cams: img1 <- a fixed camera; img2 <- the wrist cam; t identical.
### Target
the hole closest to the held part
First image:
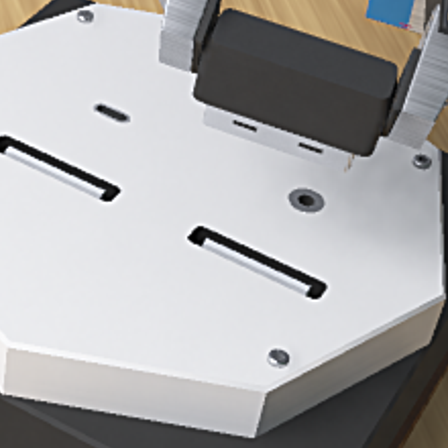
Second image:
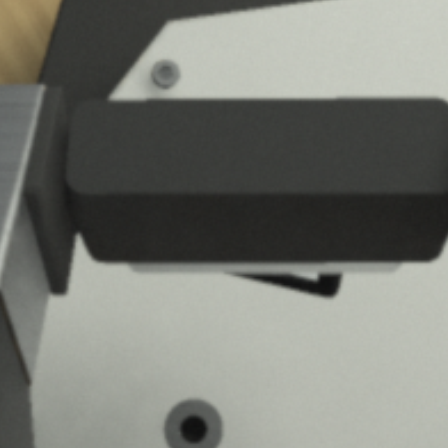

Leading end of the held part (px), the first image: [277, 139]
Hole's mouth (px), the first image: [257, 262]
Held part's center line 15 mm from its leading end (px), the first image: [291, 96]
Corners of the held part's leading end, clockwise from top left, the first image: [208, 104], [354, 153], [347, 174], [200, 124]
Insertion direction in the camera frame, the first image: [-0.12, 0.72, 0.68]
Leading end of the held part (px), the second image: [263, 249]
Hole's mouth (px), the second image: [235, 253]
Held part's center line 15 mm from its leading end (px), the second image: [263, 202]
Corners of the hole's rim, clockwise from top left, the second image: [134, 206], [346, 258], [337, 301], [123, 249]
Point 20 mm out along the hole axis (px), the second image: [241, 239]
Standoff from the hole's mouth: 33.7 mm
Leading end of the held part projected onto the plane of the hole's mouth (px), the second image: [248, 271]
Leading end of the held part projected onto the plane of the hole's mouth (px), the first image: [250, 252]
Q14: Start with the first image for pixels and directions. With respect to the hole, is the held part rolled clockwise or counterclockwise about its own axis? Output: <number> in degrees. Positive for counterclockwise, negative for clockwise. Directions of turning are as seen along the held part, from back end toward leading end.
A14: 13
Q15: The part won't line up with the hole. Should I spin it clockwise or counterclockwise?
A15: Spin it 13° clockwise.
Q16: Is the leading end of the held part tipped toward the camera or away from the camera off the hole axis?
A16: Away
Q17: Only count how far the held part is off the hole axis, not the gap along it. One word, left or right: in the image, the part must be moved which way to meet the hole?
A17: right
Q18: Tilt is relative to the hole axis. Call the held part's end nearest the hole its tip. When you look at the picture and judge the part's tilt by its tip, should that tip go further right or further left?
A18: The tip should go further right.
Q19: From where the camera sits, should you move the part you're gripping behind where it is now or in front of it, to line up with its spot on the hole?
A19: In front
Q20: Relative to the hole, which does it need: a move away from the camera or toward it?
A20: toward
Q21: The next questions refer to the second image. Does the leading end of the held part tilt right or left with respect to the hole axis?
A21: Right
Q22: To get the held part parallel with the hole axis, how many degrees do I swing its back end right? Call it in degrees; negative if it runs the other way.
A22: 4
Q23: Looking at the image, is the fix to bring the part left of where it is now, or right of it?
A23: The fix is to bring it left.
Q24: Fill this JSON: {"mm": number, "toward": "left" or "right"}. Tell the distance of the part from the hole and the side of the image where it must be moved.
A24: {"mm": 2.1, "toward": "left"}
